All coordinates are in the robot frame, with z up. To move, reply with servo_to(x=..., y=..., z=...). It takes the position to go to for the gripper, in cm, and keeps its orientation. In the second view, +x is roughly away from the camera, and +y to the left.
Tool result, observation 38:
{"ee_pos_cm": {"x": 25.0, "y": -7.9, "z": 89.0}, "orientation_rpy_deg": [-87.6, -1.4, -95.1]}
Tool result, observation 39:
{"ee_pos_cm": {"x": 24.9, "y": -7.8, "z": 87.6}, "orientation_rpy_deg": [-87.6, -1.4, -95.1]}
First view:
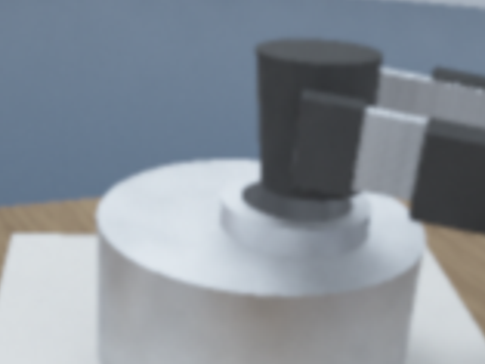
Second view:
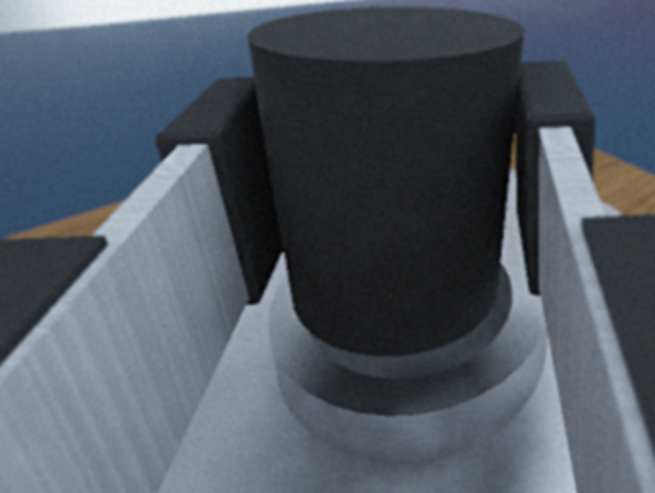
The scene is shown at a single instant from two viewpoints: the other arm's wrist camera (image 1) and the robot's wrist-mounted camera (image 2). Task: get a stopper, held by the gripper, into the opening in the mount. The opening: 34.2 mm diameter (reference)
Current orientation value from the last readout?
[-87.6, -1.4, -95.1]
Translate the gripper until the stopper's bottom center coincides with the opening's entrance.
servo_to(x=25.3, y=-8.0, z=87.0)
